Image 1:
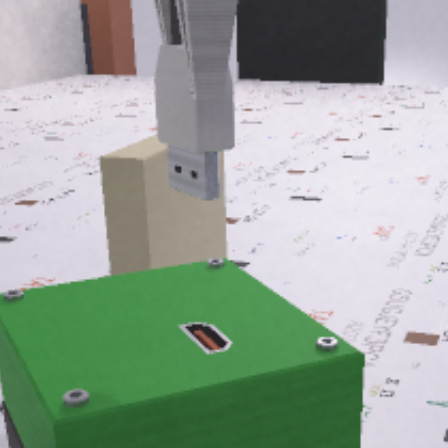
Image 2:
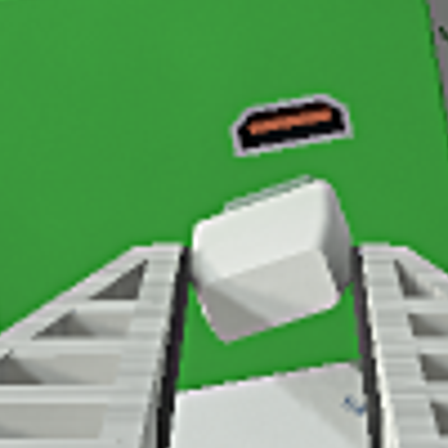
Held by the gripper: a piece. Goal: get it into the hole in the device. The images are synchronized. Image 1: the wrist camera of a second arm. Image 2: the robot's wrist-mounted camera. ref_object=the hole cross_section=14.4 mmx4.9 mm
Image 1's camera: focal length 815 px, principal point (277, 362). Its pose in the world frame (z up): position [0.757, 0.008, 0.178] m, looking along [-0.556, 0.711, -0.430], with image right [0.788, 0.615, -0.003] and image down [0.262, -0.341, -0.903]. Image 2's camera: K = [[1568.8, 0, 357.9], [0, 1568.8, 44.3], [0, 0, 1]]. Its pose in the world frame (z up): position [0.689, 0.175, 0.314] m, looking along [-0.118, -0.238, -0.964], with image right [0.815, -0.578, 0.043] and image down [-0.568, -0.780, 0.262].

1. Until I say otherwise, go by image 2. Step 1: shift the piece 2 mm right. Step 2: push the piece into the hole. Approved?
No. Twist the piece 9° clockwise, as seen from its back end. Then make that move, and guide it straight in.
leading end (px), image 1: (197, 192)
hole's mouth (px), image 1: (207, 336)
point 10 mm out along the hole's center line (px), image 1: (205, 291)
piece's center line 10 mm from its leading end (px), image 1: (195, 139)
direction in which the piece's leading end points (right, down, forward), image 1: [0.00, 0.91, 0.42]
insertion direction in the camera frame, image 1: [0.00, 0.90, 0.43]
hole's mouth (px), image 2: (289, 123)
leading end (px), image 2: (274, 204)
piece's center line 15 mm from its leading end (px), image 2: (271, 253)
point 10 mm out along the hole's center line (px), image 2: (290, 147)
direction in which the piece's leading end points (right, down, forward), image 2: [-0.03, -0.25, 0.97]
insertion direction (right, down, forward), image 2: [-0.04, -0.26, 0.96]
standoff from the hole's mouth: 30 mm
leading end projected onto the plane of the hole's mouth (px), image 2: (276, 126)
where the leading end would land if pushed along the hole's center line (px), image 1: (203, 333)
